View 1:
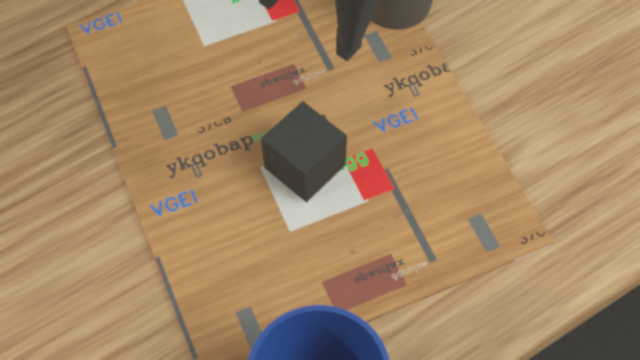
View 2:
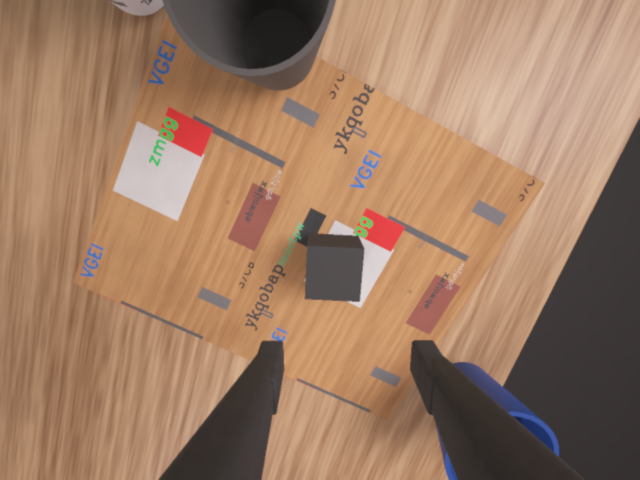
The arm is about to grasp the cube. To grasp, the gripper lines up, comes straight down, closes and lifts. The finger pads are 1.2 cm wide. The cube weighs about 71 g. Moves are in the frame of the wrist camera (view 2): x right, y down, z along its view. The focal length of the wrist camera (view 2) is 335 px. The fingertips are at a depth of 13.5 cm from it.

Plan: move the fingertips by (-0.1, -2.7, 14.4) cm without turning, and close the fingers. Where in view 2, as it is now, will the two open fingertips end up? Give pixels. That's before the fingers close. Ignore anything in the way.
(300, 264) and (362, 263)

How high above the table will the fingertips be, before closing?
1.6 cm

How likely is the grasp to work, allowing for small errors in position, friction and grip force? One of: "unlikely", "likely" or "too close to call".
likely

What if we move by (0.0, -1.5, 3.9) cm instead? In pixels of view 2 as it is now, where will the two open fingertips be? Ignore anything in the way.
(292, 300) and (390, 300)

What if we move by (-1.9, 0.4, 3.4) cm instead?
(253, 341) and (354, 340)

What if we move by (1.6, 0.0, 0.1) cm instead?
(323, 355) and (449, 355)

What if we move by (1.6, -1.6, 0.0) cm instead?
(323, 317) and (450, 316)

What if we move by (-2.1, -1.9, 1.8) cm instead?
(242, 300) and (354, 300)

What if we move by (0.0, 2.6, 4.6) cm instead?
(293, 373) and (387, 373)

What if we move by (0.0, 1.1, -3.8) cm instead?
(270, 439) and (445, 439)

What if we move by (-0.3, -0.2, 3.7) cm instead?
(286, 326) and (385, 326)
